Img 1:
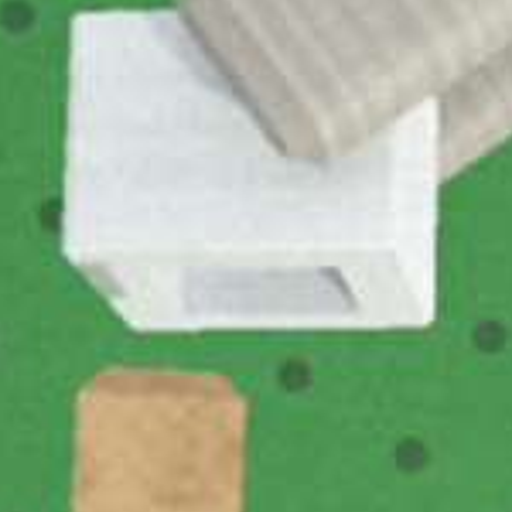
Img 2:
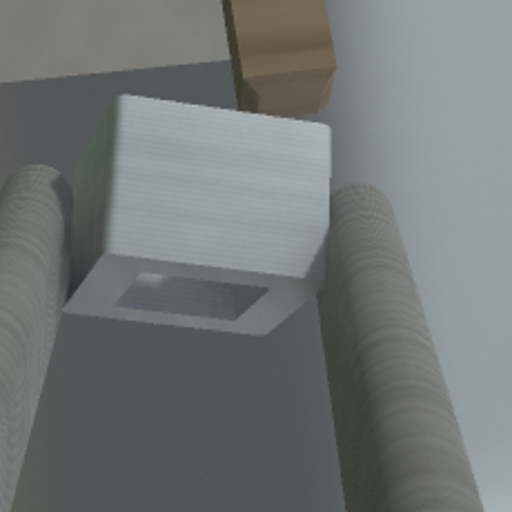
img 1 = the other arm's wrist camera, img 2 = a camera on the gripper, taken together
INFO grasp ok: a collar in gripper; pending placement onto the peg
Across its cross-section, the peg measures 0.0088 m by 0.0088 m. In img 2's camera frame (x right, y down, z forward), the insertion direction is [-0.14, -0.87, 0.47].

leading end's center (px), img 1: (255, 291)
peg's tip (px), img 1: (160, 371)
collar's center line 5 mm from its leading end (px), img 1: (258, 208)
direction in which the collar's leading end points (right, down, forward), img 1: [-0.03, 0.99, -0.17]
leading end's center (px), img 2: (198, 145)
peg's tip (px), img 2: (289, 104)
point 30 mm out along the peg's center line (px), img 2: (344, 427)
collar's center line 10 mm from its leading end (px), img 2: (192, 254)
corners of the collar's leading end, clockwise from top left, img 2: (117, 91), (333, 123), (269, 192), (74, 165)
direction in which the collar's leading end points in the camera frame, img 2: [0.04, -0.88, 0.47]
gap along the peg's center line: 5.1 mm
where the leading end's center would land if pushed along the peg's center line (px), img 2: (191, 93)
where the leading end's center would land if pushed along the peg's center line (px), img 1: (250, 379)
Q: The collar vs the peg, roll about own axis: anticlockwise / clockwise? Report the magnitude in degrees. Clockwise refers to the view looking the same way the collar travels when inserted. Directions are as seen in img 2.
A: 14° clockwise
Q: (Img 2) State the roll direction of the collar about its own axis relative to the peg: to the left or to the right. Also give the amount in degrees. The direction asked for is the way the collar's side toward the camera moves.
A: 14° right
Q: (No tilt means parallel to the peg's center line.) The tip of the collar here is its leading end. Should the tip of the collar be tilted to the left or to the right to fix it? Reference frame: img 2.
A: The tip should be tilted to the left.
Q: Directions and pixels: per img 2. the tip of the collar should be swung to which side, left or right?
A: left
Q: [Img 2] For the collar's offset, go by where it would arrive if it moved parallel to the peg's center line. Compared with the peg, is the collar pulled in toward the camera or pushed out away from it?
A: Pulled in
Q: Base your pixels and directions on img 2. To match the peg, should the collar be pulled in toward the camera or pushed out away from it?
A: Pushed out
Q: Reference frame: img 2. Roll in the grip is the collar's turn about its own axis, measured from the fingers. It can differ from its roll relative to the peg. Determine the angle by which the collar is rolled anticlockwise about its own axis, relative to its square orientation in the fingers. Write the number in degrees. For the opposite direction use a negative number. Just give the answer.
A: -14
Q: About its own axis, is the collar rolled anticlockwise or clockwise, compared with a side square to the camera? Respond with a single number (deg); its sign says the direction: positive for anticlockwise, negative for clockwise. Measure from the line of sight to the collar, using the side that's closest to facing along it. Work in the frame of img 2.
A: -13
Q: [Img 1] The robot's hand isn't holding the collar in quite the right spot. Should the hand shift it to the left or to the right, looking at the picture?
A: It should shift it to the left.
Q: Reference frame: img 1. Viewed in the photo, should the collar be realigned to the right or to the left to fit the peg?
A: Left
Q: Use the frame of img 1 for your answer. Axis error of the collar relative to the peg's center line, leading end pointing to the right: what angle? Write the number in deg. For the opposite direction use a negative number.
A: 1
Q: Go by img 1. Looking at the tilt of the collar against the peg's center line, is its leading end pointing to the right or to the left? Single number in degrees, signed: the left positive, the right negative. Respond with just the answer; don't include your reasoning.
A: -1
